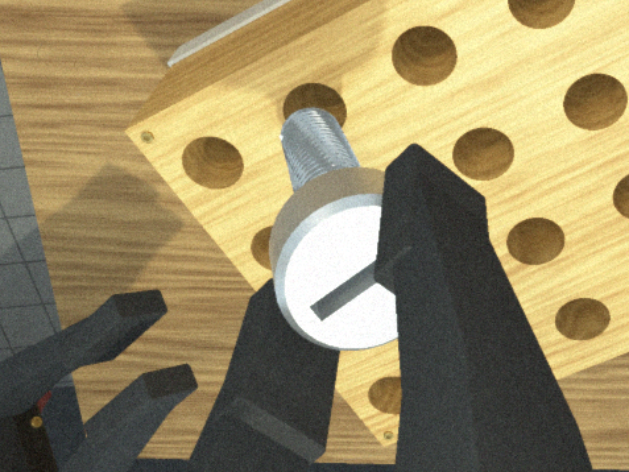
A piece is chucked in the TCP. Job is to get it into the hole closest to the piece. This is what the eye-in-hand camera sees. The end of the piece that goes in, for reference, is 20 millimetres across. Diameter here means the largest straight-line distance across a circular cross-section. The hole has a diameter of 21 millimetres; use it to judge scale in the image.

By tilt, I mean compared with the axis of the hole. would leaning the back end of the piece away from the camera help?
yes
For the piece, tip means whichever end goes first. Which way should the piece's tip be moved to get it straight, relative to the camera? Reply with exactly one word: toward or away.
toward
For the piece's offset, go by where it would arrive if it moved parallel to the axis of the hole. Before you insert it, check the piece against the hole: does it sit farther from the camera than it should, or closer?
Farther
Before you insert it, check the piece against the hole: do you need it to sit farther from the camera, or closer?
Closer
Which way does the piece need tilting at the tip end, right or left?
Right
